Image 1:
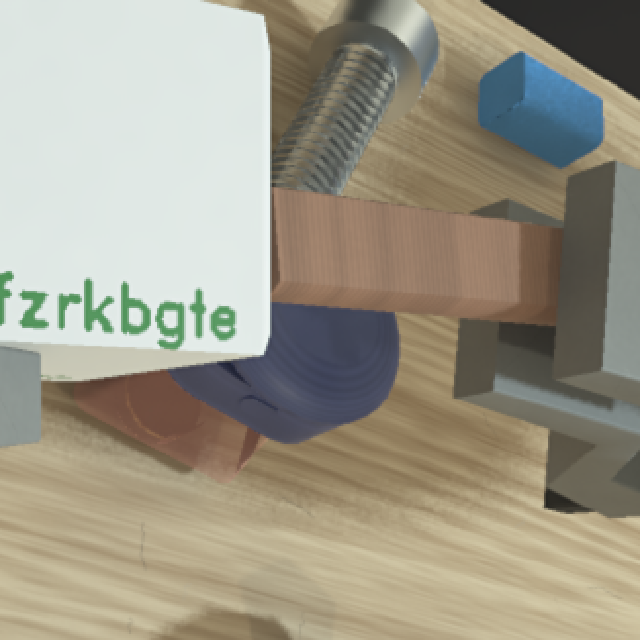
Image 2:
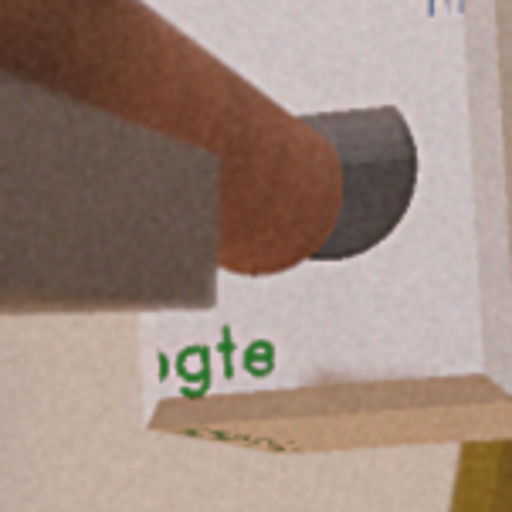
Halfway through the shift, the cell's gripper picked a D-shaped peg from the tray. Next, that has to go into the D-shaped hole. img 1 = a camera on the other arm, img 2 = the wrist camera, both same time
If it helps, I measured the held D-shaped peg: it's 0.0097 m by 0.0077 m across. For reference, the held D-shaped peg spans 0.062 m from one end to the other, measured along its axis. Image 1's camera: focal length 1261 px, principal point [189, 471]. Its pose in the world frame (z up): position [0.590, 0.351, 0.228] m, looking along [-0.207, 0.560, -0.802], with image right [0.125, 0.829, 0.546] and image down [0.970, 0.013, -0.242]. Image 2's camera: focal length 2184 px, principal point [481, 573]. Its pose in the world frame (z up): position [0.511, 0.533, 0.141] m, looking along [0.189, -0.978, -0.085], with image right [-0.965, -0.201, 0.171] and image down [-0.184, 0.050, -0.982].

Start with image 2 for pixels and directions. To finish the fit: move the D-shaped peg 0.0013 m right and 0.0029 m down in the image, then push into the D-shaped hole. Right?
Not yet. That move goes the wrong way. Twist the D-shaped peg 7 deg counterclockwise, as seen from its back end. Move the D-shaped peg 0.0013 m right and 0.0029 m up in the image. Then slide it straight in.
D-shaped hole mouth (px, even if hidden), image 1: [174, 207]
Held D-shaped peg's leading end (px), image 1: [258, 243]
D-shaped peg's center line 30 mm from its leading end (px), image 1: [511, 271]
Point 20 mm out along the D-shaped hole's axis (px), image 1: [370, 232]
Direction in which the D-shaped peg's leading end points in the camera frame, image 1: [-0.86, 0.00, -0.52]
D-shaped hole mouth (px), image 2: [327, 169]
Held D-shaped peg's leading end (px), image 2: [258, 189]
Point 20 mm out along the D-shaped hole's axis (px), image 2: [225, 97]
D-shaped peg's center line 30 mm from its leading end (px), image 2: [49, 66]
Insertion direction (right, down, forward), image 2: [0.19, 0.00, 0.98]
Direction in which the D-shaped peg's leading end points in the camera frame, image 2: [0.19, 0.00, 0.98]
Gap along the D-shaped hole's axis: 0.0099 m
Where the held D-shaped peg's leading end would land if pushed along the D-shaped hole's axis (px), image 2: [306, 218]
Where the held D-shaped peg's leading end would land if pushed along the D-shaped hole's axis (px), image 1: [157, 231]
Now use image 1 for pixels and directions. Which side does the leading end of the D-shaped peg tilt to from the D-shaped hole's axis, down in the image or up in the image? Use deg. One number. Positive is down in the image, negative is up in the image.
0
